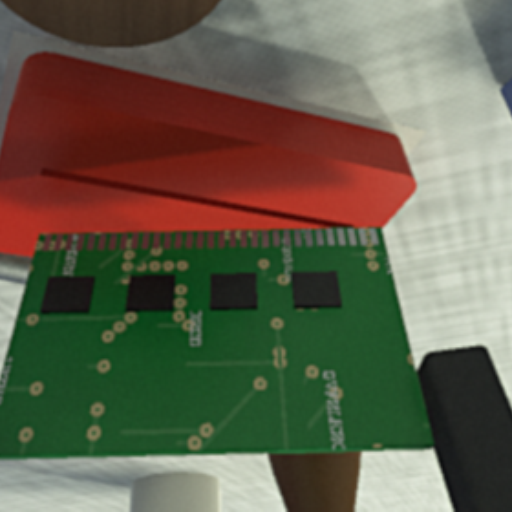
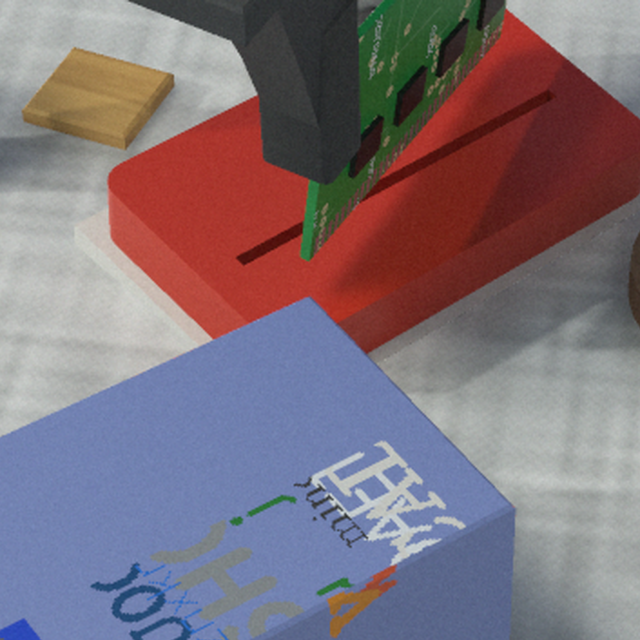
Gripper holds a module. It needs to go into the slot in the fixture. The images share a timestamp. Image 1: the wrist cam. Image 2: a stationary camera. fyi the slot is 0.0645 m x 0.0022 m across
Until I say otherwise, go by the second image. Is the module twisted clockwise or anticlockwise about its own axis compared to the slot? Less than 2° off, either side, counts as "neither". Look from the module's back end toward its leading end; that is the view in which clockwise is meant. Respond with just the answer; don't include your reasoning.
Anticlockwise
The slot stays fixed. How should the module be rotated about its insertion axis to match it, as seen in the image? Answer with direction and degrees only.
clockwise 22 degrees
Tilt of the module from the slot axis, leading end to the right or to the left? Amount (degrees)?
Left, 3°
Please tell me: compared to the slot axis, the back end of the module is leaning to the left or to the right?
Right
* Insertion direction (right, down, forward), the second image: [-0.14, 0.64, 0.76]
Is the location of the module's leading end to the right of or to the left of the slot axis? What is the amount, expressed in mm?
0 mm
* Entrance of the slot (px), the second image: x=402, y=173
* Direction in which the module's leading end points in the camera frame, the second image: [-0.20, 0.66, 0.73]
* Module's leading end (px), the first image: x=211, y=232
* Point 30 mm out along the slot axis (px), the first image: x=216, y=354
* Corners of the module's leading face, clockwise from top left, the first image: x=45, y=232, x=375, y=226, x=374, y=231, x=47, y=237
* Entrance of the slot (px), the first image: x=208, y=202
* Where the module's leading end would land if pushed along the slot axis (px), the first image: x=209, y=201
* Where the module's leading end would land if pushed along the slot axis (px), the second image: x=402, y=174
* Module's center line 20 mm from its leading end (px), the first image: x=209, y=333
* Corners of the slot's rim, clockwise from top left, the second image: x=237, y=255, x=545, y=90, x=554, y=98, x=246, y=264
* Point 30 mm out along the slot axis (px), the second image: x=413, y=30
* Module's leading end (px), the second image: x=405, y=142
